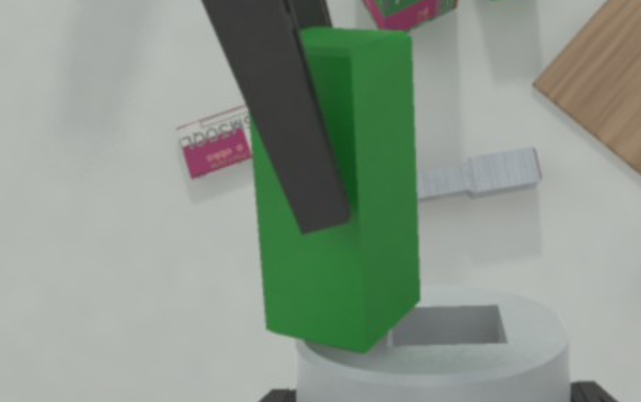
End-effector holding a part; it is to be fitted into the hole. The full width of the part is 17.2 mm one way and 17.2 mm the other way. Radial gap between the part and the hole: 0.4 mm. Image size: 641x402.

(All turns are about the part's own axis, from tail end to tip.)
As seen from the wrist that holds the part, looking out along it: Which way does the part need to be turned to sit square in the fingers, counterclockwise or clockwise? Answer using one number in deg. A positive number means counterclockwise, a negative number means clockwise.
26
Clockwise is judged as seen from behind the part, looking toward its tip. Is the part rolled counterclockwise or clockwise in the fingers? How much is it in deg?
26° clockwise
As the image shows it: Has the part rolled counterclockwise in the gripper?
No
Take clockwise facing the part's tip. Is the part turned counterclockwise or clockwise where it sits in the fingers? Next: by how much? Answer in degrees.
26° counterclockwise
